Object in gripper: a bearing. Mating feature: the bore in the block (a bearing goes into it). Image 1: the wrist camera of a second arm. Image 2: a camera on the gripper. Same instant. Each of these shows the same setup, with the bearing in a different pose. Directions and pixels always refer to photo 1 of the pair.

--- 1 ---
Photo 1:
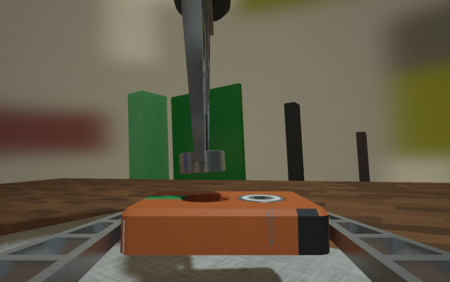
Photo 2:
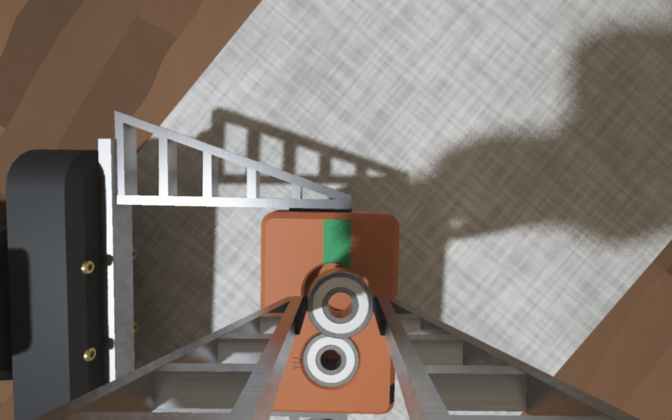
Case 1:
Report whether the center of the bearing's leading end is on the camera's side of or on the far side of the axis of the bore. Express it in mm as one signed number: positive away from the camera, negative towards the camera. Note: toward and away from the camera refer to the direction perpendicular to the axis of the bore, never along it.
2.6

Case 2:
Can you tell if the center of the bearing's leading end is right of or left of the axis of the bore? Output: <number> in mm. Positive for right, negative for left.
-1.0
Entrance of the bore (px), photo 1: [205, 197]

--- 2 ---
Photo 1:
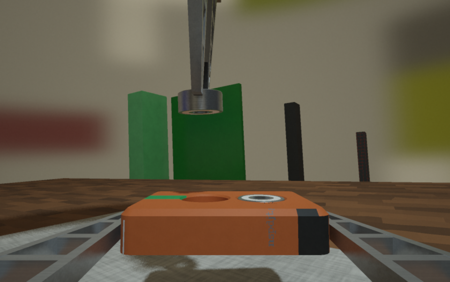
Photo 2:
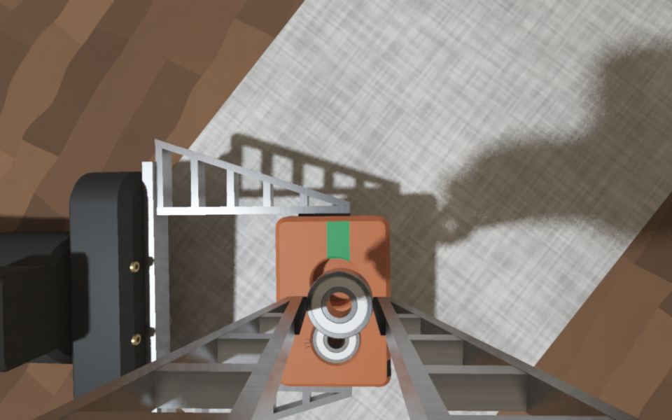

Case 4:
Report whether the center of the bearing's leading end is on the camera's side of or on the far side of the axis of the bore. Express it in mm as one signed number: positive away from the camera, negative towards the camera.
4.0

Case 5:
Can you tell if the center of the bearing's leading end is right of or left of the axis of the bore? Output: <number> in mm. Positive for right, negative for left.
-2.3
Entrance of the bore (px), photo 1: [205, 197]

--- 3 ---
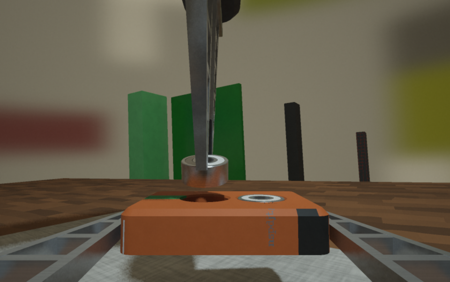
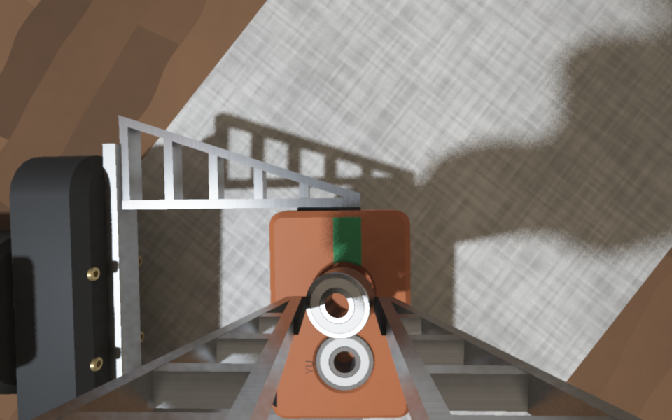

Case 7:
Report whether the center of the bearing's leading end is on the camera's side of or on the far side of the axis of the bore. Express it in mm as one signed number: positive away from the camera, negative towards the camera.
-0.1

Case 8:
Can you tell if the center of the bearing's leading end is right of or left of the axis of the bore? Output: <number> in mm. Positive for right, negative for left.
-0.1
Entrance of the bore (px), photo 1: [205, 197]

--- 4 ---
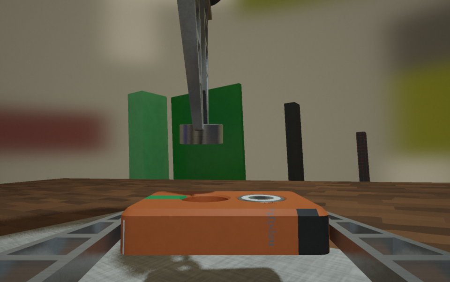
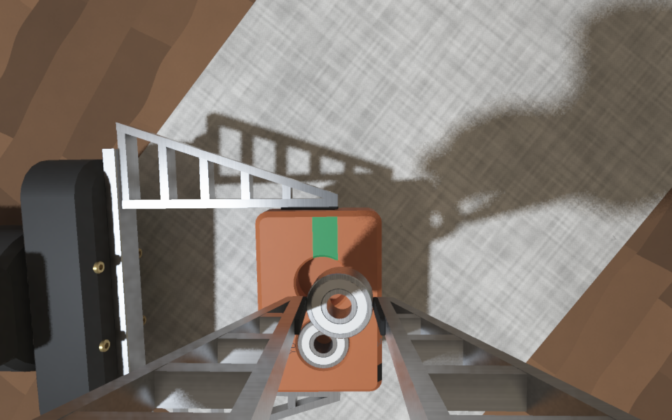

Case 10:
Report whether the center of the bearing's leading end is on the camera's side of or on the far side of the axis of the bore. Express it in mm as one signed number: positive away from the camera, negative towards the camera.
8.2

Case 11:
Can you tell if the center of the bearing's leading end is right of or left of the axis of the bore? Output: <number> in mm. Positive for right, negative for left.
-1.8
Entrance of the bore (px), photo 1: [205, 197]

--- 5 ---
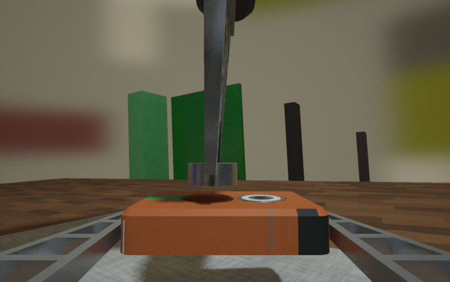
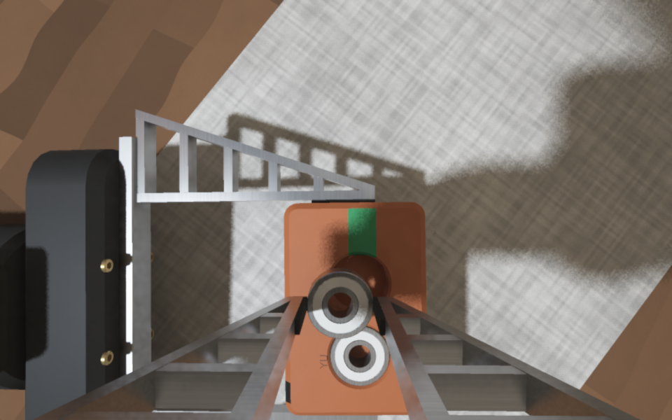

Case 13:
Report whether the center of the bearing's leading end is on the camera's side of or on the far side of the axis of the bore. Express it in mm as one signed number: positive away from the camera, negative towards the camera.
-7.3

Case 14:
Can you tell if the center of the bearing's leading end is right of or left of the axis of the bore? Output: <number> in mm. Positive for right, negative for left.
3.3
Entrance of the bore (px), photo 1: [205, 197]

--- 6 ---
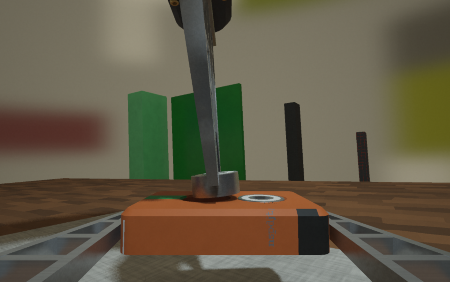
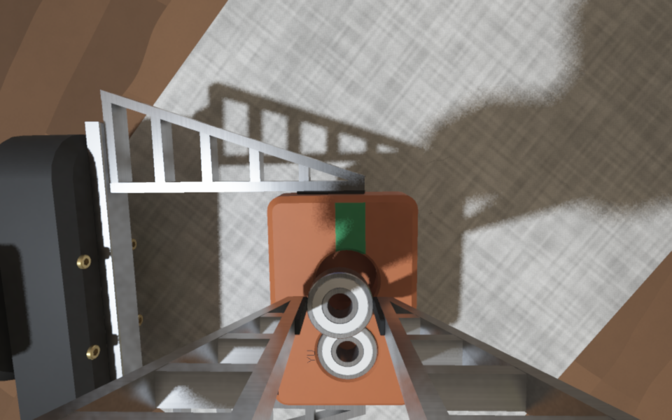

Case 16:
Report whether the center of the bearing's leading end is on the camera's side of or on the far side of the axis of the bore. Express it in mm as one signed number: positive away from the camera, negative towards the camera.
-2.7

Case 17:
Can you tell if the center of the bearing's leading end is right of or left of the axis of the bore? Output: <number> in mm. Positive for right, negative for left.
5.2
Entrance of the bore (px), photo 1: [205, 197]
